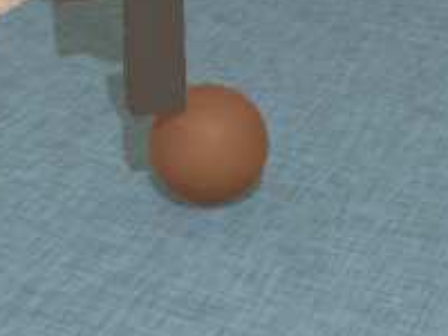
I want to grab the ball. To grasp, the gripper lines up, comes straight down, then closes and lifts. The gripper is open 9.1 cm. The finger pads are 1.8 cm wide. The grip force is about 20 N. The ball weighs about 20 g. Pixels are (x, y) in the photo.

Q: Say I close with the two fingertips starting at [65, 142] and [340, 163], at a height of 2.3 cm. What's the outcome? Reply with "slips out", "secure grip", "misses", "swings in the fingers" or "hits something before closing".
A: secure grip
